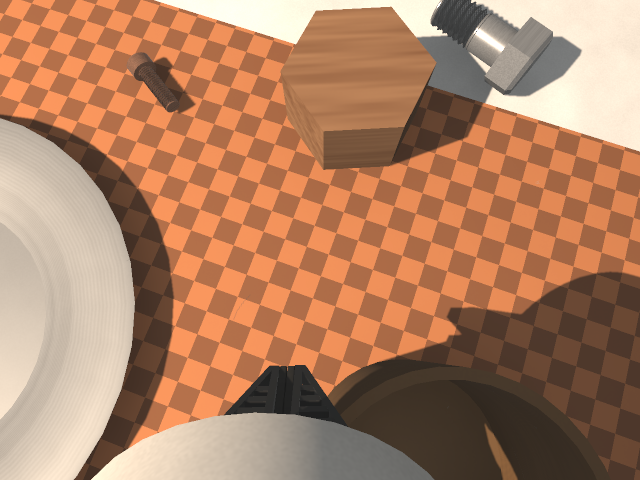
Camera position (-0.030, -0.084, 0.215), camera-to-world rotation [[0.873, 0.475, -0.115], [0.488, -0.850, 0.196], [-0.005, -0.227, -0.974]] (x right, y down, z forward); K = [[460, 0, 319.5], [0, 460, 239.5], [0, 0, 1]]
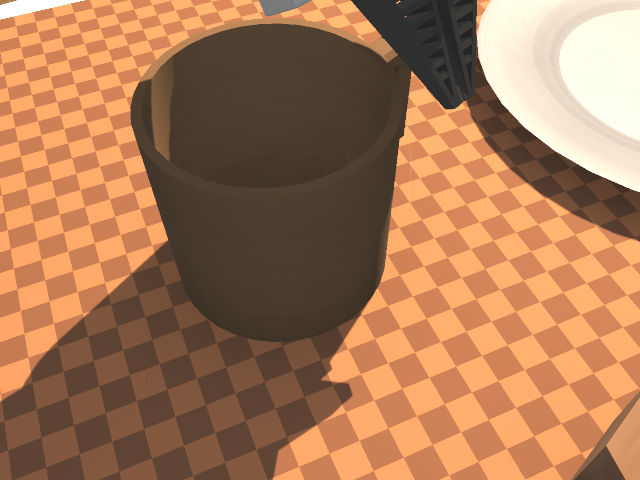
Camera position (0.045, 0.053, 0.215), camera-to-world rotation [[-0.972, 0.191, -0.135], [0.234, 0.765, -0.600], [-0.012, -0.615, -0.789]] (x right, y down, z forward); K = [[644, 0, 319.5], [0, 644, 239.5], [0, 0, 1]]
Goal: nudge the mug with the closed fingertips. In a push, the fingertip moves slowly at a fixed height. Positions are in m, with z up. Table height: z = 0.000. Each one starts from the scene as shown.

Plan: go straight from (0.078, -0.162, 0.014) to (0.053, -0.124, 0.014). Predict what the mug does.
It slides, and turns counterclockwise by about 5° (seen from above).

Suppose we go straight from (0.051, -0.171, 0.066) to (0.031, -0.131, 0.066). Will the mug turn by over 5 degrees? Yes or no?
No

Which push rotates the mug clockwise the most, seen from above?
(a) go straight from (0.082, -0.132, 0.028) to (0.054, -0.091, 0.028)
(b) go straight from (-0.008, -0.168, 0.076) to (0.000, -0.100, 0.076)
(b)
